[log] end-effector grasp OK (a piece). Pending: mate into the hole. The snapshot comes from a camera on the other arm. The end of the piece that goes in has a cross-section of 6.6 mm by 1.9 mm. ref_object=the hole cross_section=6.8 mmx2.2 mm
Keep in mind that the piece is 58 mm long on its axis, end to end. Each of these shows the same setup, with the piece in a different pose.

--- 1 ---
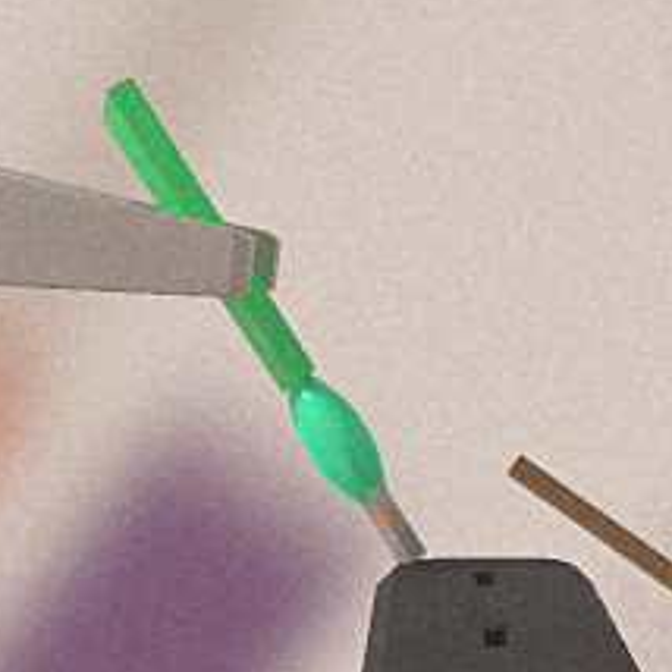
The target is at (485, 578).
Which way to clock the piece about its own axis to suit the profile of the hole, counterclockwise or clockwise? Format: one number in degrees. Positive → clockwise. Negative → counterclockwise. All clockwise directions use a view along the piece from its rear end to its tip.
18
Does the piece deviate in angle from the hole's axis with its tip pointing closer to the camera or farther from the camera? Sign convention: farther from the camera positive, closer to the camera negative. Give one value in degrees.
-3
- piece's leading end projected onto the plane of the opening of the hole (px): (413, 569)

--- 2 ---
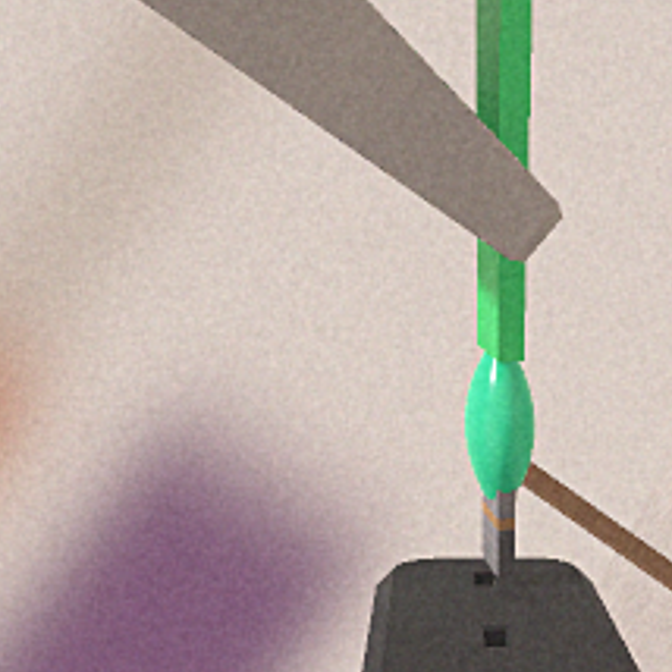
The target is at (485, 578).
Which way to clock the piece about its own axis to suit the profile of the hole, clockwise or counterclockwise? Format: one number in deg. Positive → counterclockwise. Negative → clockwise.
-11
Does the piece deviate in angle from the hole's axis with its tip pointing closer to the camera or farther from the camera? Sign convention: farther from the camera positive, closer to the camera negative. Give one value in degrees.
9
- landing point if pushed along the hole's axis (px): (498, 581)

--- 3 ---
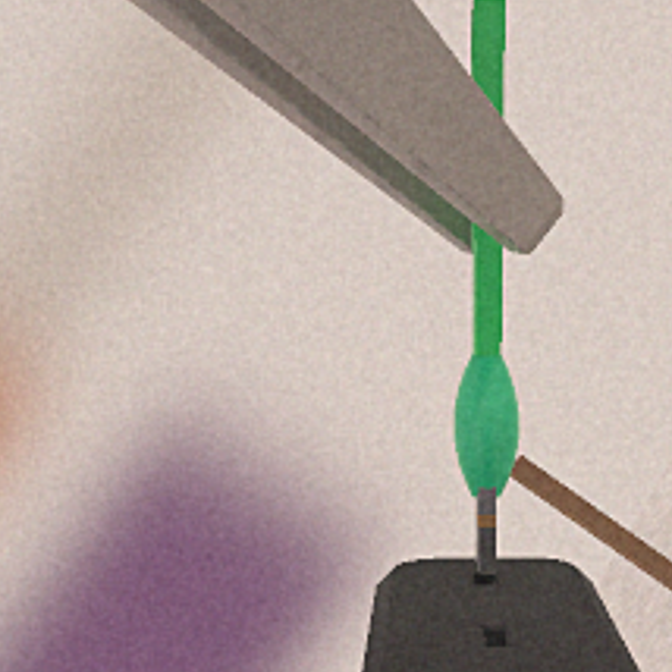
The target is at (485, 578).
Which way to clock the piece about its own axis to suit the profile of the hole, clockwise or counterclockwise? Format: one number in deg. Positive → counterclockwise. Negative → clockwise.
0
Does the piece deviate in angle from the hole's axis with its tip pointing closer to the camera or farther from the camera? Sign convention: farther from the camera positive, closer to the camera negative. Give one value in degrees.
0
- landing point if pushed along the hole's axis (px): (486, 578)

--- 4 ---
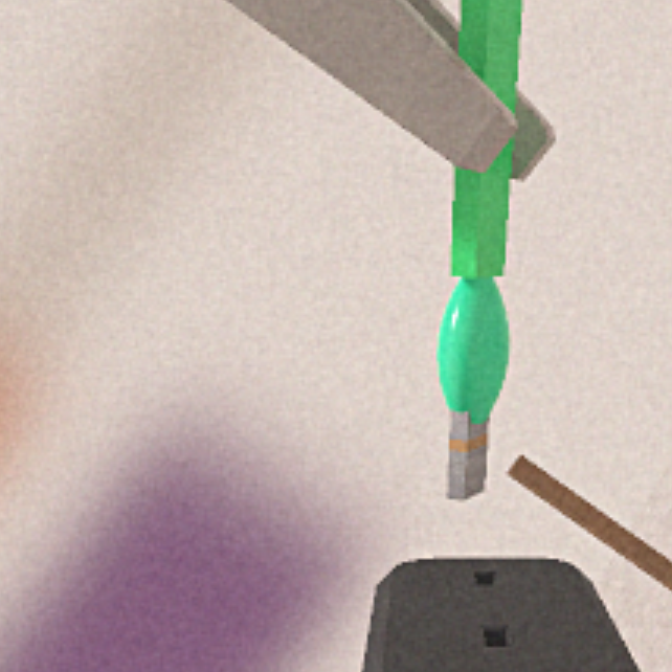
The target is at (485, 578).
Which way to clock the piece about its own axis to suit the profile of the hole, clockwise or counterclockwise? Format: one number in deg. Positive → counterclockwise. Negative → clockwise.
22
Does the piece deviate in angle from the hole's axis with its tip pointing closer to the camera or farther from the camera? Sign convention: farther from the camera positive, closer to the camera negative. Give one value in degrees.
3
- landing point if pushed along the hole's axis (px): (466, 578)

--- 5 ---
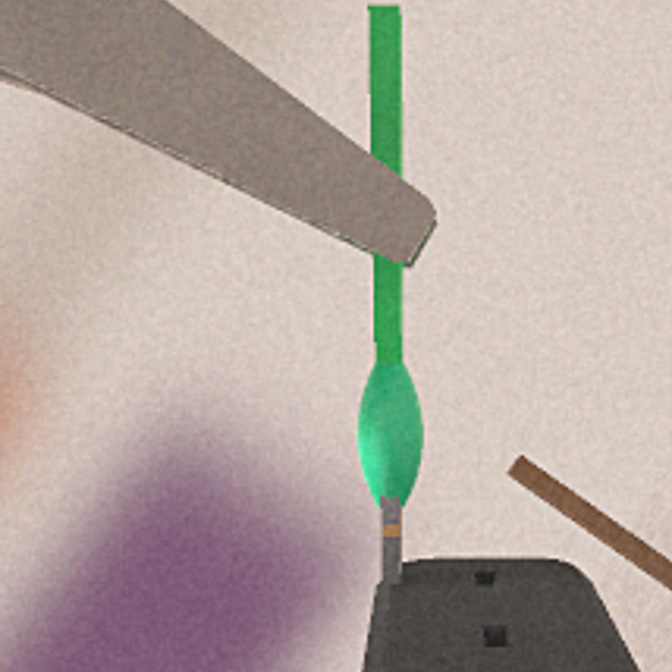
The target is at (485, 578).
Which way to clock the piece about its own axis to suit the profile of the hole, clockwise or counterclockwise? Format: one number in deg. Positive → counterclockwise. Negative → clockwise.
0
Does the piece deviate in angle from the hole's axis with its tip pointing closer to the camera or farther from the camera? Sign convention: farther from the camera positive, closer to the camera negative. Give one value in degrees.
0
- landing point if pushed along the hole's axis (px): (391, 579)

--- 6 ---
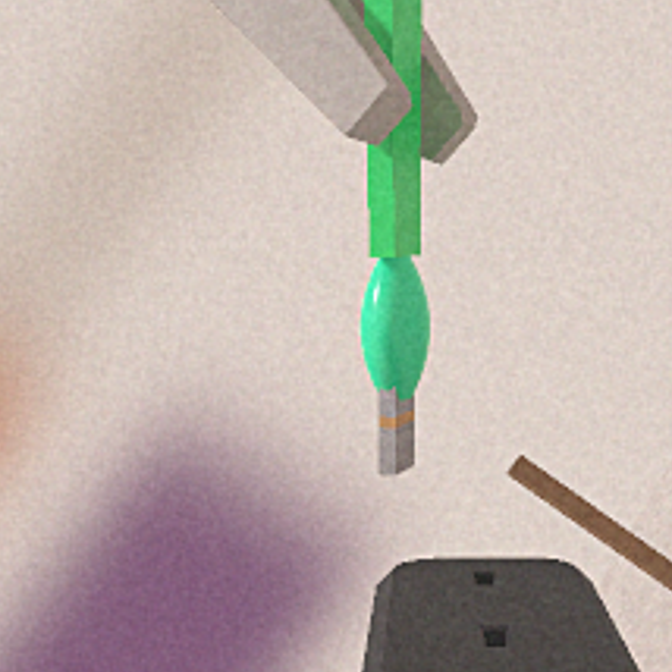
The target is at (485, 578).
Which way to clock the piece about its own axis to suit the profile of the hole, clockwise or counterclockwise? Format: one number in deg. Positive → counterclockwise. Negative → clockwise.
17
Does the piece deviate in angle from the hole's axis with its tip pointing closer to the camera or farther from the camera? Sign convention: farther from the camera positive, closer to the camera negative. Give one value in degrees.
3
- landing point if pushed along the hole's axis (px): (397, 570)

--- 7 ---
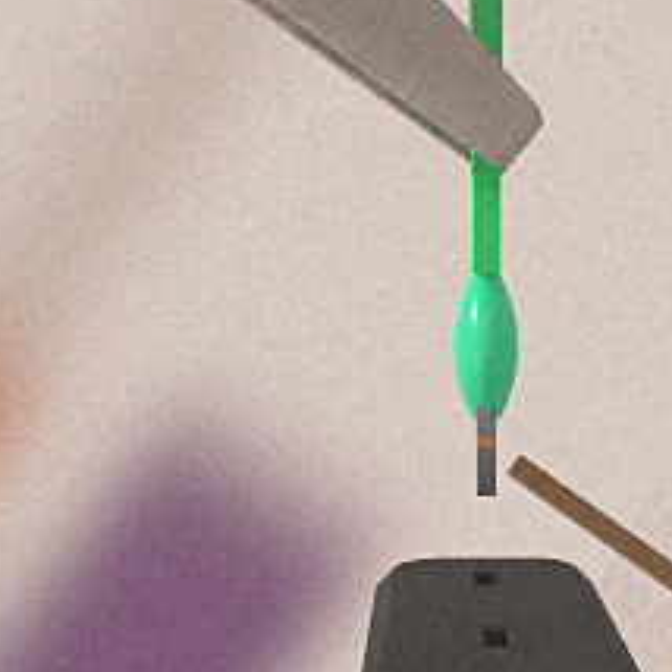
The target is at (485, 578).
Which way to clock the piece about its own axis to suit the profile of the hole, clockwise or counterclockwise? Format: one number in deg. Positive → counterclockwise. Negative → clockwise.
0
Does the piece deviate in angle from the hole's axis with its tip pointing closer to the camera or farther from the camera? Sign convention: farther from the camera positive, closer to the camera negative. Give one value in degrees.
0
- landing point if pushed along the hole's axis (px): (485, 578)

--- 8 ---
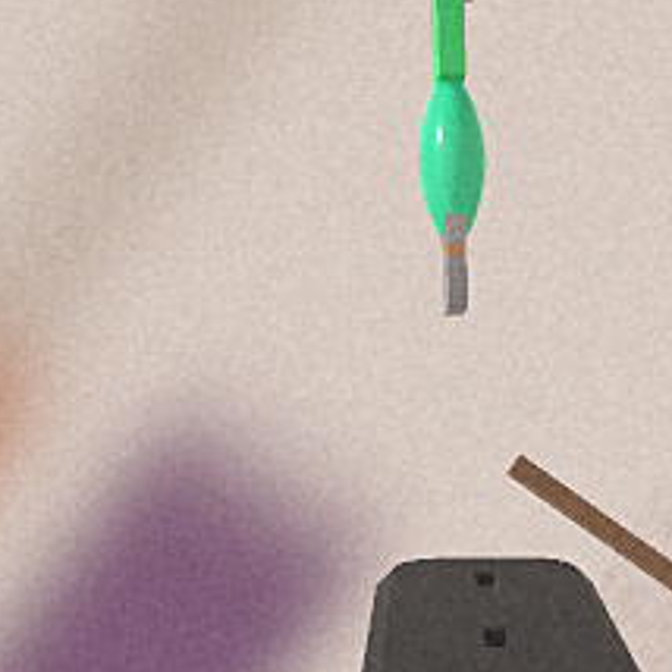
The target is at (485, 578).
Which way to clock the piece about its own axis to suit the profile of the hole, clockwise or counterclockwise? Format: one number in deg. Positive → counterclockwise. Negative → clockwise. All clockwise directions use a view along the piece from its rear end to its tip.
-4
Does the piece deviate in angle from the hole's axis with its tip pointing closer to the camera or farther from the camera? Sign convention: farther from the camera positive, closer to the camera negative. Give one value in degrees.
-9
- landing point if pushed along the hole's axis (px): (456, 584)
